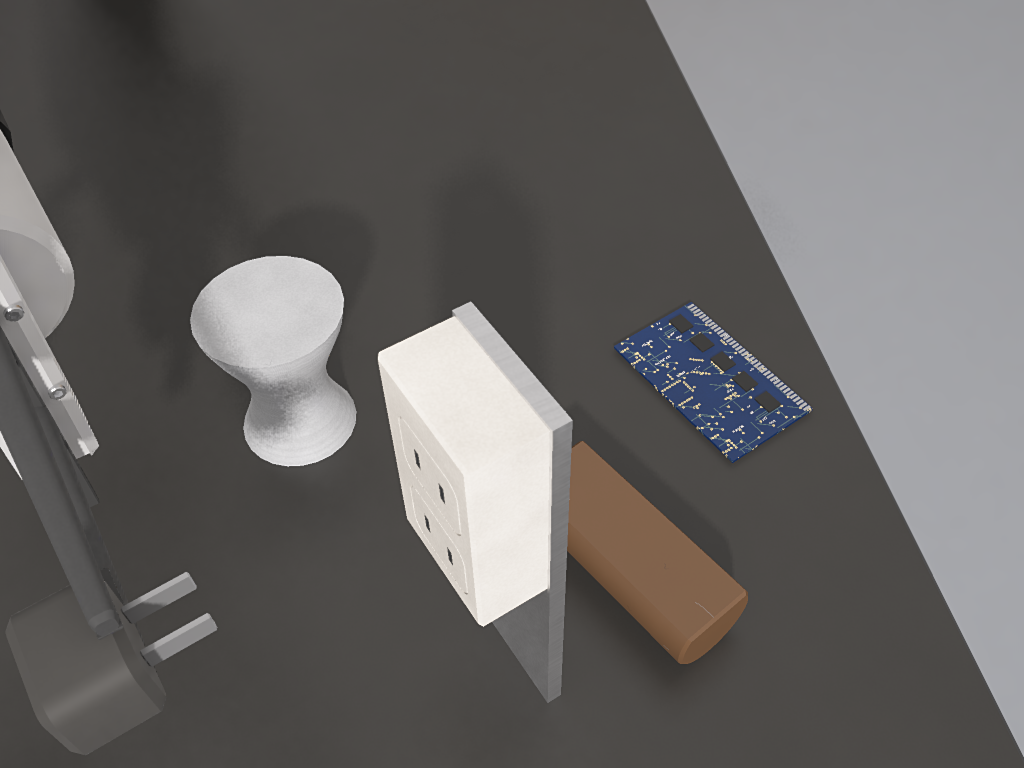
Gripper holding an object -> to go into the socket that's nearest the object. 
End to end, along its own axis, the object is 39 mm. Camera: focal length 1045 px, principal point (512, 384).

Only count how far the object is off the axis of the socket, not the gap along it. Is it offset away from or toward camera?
Toward
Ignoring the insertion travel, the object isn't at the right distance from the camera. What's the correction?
Move it farther from the camera.
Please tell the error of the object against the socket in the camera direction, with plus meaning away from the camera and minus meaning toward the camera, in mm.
-3.4 mm
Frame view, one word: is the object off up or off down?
down
